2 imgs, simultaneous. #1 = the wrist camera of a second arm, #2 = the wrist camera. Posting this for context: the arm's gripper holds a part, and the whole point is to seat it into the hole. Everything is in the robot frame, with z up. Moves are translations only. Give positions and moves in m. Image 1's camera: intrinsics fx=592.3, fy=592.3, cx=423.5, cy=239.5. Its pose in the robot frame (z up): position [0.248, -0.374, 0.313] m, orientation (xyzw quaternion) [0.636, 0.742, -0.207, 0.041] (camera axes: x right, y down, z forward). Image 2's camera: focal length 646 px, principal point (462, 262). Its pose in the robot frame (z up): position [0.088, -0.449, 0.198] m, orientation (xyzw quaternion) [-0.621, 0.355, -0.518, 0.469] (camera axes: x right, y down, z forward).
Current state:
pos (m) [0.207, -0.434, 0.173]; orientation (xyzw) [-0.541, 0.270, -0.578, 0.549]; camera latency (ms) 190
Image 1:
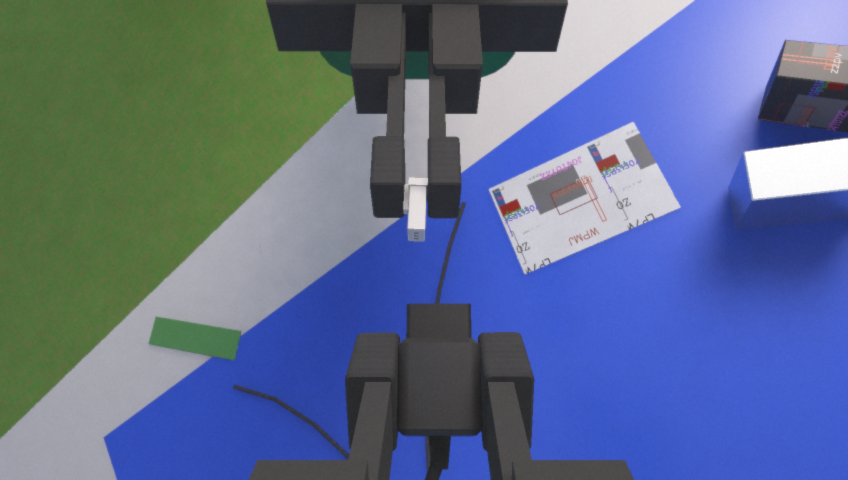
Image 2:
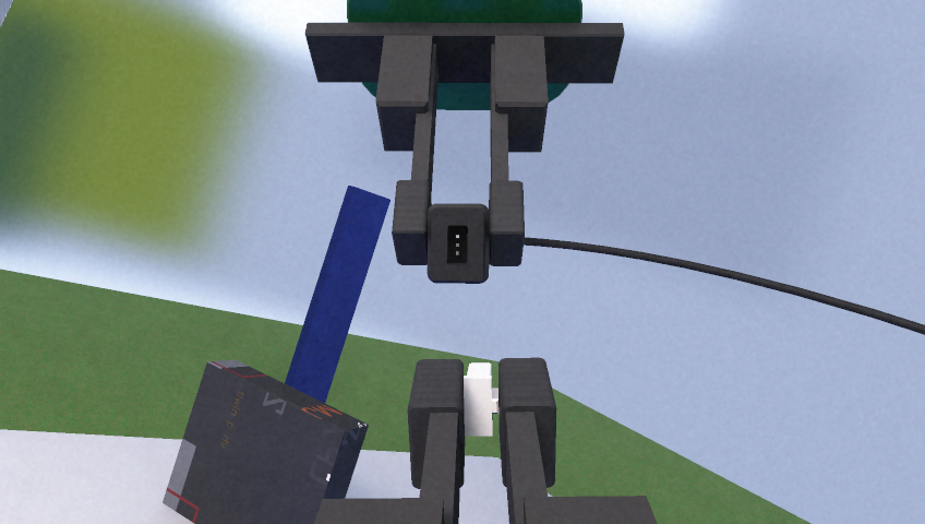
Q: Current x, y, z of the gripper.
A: [0.207, -0.434, 0.173]
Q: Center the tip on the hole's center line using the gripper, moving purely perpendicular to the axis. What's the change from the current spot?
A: [-0.004, 0.013, 0.024]
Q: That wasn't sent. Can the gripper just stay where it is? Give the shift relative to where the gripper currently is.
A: [0.000, 0.000, 0.000]
